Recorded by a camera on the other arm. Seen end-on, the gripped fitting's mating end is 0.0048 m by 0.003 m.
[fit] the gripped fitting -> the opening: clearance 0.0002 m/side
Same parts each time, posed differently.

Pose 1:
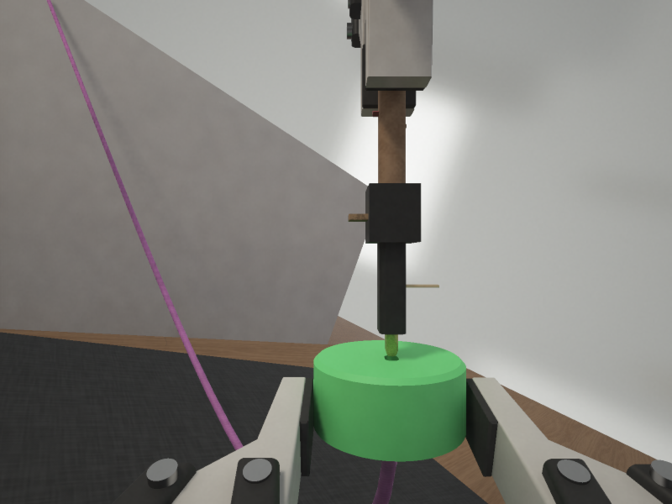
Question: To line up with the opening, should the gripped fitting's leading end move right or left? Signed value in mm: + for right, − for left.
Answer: 0

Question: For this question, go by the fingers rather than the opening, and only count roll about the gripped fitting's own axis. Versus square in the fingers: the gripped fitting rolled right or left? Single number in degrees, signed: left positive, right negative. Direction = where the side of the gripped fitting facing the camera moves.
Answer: 0
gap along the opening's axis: 1 mm

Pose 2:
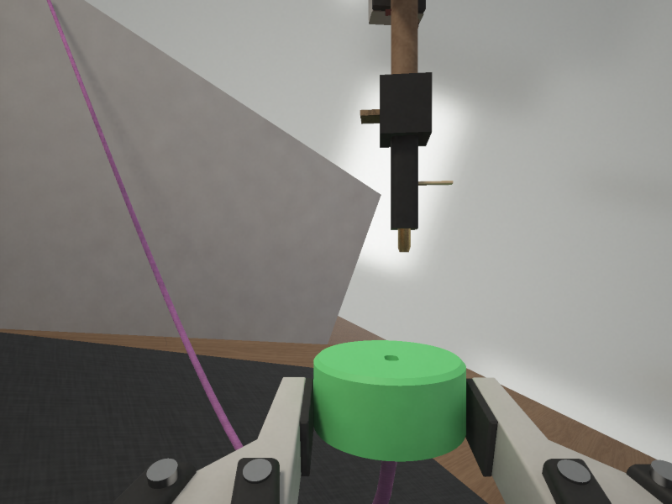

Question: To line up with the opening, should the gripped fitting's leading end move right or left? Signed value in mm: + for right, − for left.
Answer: -3
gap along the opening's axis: 25 mm
